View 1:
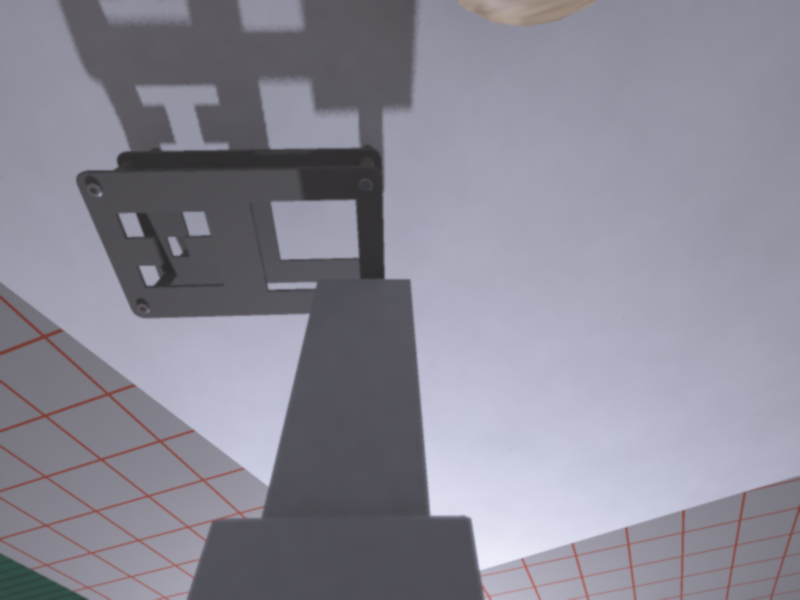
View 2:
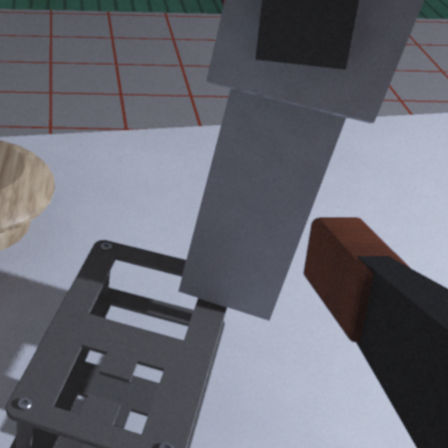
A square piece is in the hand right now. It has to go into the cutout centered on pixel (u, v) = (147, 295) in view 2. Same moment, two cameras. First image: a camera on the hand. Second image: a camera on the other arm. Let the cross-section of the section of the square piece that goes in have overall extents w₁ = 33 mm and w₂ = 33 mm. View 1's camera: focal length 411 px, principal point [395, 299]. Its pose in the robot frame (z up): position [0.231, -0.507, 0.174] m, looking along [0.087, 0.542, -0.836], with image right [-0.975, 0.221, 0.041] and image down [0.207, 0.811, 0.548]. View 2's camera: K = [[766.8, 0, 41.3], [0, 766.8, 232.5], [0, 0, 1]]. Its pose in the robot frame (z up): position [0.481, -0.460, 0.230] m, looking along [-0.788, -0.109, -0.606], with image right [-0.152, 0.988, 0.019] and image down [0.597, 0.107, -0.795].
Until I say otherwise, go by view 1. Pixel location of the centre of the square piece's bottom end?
[365, 314]

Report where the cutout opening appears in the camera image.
[308, 248]

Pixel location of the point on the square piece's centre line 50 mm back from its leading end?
[358, 426]

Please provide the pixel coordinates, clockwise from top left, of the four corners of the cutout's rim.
[249, 202], [355, 200], [360, 289], [267, 291]

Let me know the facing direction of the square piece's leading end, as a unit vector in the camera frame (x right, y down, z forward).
[-0.02, -0.60, 0.80]

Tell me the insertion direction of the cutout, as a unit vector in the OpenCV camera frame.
[-0.04, -0.55, 0.84]

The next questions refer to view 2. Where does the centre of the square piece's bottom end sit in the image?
[232, 277]

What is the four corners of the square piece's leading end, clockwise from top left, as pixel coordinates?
[198, 238], [283, 264], [269, 321], [178, 291]

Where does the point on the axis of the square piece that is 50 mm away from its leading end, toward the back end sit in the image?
[267, 166]

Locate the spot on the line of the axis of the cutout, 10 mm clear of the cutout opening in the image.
[150, 274]

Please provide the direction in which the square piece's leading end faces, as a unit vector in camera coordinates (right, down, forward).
[-0.07, 0.77, 0.64]

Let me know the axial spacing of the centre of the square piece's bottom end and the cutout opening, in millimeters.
2.8 mm

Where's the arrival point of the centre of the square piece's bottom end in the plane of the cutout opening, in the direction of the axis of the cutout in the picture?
[230, 283]

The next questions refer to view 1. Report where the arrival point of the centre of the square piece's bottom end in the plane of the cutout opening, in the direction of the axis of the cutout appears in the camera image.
[365, 310]

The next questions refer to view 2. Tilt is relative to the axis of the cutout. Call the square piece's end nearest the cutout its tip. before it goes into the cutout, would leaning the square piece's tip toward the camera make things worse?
no

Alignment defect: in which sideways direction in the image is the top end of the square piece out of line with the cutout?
Right

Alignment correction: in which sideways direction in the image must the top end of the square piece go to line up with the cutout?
Left

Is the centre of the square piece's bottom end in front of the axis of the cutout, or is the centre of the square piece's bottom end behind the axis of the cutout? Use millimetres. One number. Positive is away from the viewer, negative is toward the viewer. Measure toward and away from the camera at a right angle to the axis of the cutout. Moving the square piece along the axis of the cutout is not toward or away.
15.8

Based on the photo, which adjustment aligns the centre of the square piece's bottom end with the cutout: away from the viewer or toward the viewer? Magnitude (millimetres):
toward, 15.8 mm
